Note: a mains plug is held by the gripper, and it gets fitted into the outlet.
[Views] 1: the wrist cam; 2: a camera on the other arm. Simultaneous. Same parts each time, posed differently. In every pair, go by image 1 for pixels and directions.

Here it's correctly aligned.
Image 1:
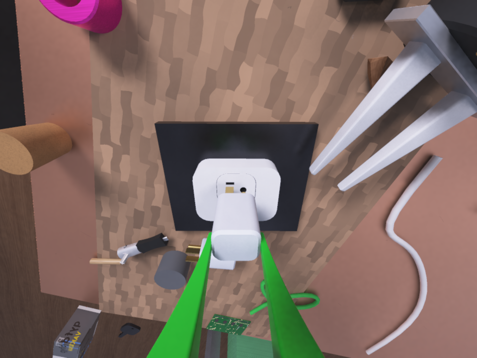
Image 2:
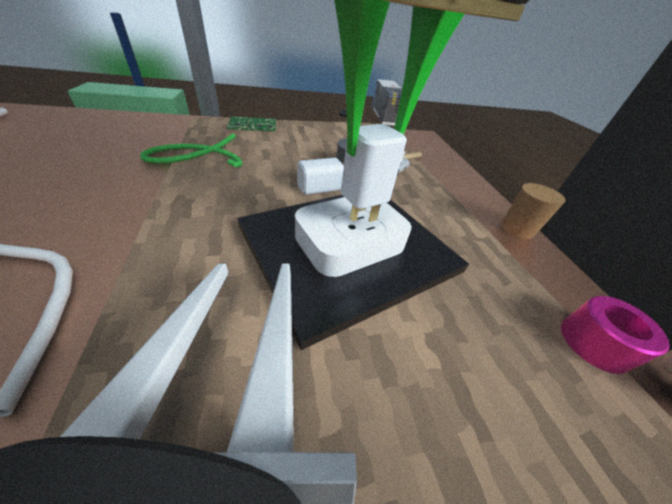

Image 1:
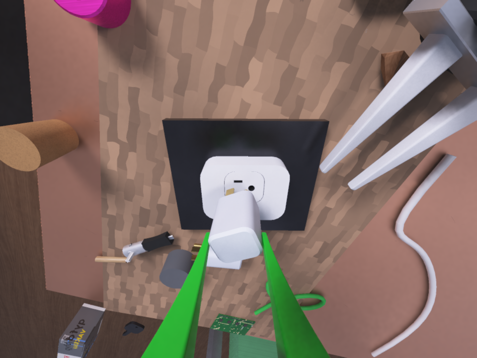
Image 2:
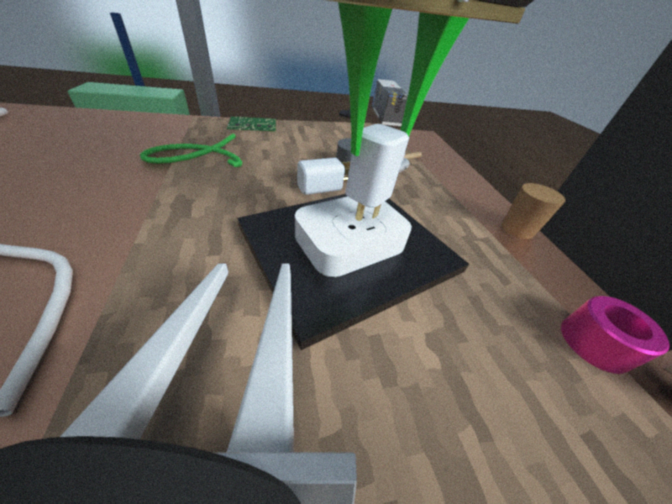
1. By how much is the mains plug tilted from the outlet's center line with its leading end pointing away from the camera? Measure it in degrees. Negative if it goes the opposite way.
0
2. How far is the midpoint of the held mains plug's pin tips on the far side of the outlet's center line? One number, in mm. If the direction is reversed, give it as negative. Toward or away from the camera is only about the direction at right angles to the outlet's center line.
2.3
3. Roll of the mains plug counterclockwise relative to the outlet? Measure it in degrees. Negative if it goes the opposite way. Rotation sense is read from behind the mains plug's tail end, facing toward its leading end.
23
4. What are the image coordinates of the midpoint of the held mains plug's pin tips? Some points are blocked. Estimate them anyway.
[239, 193]
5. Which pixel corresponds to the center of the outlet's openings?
[244, 188]
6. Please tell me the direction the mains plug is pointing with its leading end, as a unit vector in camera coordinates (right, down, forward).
[0.05, -0.47, 0.88]
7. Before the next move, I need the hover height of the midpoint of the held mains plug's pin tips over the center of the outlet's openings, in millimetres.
4.7 mm

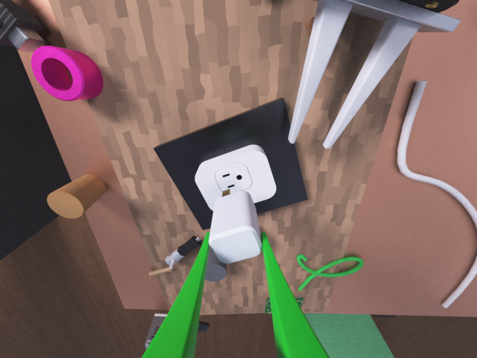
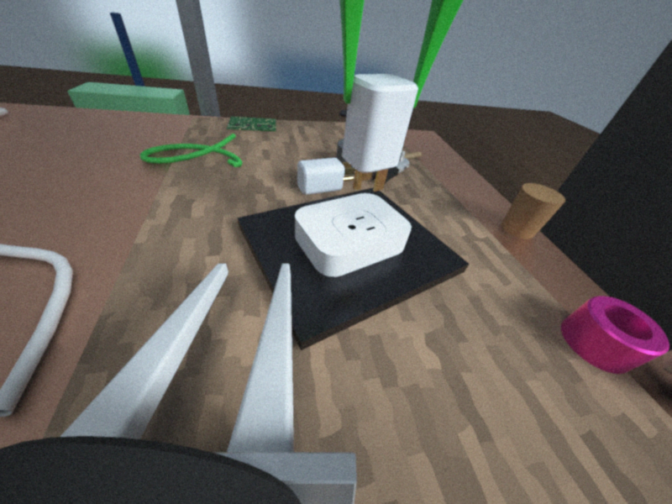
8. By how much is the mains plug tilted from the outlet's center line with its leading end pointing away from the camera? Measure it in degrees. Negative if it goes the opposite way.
1
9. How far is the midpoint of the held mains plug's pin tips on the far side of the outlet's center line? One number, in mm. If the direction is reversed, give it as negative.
-1.9
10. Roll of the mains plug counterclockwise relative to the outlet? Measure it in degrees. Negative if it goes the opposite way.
0
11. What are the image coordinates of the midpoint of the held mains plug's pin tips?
[235, 194]
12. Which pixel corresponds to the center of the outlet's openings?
[233, 179]
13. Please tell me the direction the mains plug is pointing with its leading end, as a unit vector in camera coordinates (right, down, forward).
[-0.02, -0.45, 0.89]
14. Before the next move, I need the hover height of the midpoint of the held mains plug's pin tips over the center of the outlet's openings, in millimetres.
30.0 mm

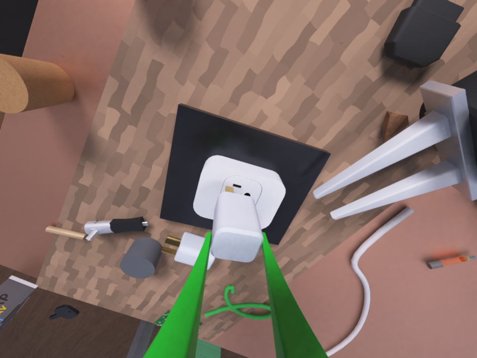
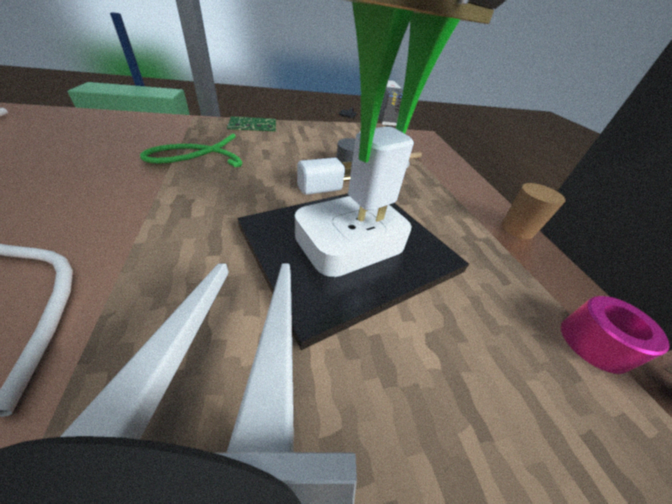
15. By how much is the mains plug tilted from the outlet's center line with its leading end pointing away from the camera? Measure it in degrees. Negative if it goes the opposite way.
1
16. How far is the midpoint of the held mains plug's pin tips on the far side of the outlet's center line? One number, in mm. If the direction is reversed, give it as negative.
-2.0
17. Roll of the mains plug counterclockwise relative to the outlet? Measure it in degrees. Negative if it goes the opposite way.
2
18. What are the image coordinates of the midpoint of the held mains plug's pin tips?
[233, 194]
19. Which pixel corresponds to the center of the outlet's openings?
[240, 193]
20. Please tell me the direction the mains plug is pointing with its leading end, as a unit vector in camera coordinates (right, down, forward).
[-0.05, -0.44, 0.89]
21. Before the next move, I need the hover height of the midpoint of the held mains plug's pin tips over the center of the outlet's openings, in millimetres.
4.5 mm
